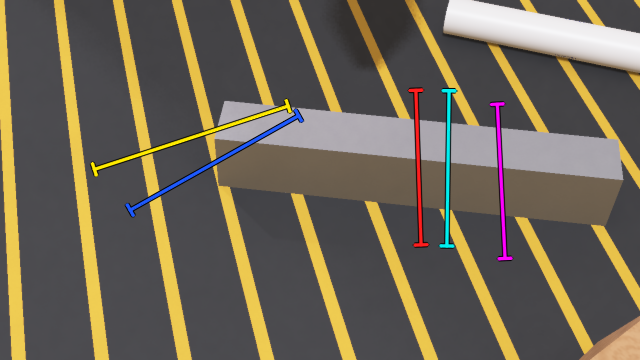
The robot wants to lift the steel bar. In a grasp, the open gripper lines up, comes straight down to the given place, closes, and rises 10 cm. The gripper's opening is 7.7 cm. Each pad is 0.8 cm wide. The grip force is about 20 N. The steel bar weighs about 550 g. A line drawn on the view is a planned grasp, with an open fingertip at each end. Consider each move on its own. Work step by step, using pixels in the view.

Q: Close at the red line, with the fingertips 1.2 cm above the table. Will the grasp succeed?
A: Open fingertips: [421, 244] and [415, 90]
Way in: clear.
The fingers overlap it by 1.3 cm from their tips.
Width at the pads: 1.9 cm
Once gripped, the pads press on it head-on.
Weight: about 550 g
Center of mass: [414, 163], 0.2 cm horizontally from the middle of where it's gripped
The pads can hold that.
Answer: Yes

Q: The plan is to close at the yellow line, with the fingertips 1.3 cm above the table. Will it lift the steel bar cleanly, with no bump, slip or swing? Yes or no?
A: Open fingertips: [94, 169] and [288, 106]
Way in: clear.
The fingers overlap it by 1.3 cm from their tips.
They only catch its edge, so the first finger pushes it aside.
Answer: No

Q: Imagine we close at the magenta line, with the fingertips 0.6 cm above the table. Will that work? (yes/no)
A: Open fingertips: [505, 258] and [497, 104]
Way in: clear.
The fingers overlap it by 1.9 cm from their tips.
Width at the pads: 1.9 cm
Once gripped, the pads press on it head-on.
Weight: about 550 g
Center of mass: [414, 163], 3.3 cm horizontally from the middle of where it's gripped
The pads can hold that.
Answer: yes

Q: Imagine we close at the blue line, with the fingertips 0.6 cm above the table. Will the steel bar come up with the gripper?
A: Open fingertips: [130, 210] and [298, 115]
Way in: clear.
The fingers overlap it by 1.9 cm from their tips.
They meet a corner or a slope.
That's too steep for friction to hold.
Answer: No
